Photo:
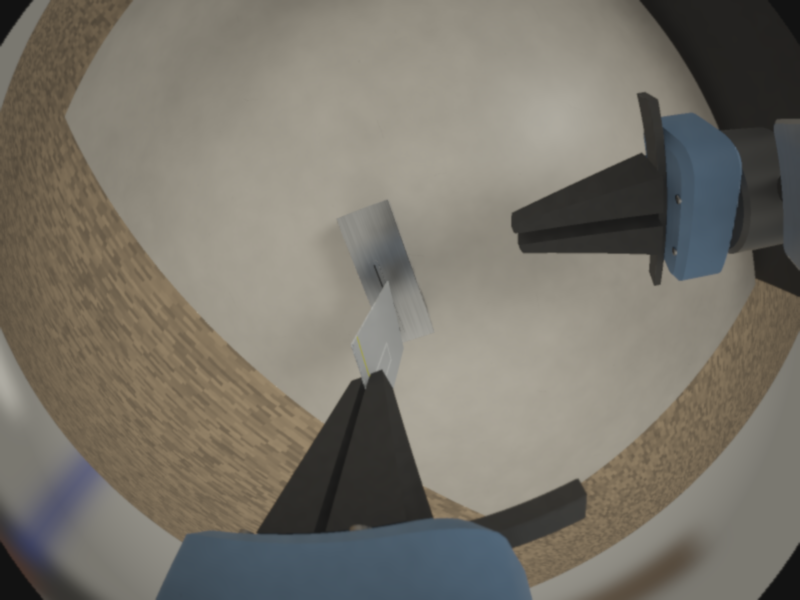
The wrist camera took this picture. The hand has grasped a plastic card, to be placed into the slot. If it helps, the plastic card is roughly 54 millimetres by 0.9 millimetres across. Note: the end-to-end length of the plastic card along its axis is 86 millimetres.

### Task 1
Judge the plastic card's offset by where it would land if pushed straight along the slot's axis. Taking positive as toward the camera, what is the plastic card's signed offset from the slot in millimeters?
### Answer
-9.9 mm
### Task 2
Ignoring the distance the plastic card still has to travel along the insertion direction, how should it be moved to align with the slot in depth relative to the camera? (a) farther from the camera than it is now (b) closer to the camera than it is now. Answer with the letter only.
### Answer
b
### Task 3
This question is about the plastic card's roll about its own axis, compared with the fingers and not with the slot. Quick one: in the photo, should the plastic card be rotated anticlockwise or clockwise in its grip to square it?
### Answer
It should be rotated anticlockwise in its grip.
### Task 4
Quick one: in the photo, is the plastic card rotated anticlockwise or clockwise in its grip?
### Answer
It's rotated clockwise in its grip.
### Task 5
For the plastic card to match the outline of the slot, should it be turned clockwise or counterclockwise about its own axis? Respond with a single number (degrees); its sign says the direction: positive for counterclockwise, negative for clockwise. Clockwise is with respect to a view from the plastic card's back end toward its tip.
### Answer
8
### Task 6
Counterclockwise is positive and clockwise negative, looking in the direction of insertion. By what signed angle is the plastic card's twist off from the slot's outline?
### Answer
-8°
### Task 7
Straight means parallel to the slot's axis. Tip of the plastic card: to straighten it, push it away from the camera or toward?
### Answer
Away
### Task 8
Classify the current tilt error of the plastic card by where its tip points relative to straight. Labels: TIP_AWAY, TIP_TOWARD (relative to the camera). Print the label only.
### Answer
TIP_TOWARD
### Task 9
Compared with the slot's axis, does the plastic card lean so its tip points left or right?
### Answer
right
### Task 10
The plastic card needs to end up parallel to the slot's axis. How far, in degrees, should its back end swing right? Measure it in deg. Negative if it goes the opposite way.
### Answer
8
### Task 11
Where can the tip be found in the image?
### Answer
(395,316)
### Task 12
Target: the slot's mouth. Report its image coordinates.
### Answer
(387,299)
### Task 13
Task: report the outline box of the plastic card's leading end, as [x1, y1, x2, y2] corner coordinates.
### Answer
[387, 282, 403, 346]
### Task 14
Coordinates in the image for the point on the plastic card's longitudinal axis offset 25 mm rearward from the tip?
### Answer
(389,332)
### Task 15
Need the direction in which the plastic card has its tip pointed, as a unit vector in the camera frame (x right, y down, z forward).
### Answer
[0.14, -0.36, 0.92]
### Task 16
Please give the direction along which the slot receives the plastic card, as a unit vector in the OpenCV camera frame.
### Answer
[0.00, -0.30, 0.95]
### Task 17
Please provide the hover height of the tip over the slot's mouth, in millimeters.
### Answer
7.1
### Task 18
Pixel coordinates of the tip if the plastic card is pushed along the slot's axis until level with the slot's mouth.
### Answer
(395,312)
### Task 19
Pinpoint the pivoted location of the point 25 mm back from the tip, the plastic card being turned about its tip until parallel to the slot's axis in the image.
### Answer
(395,330)
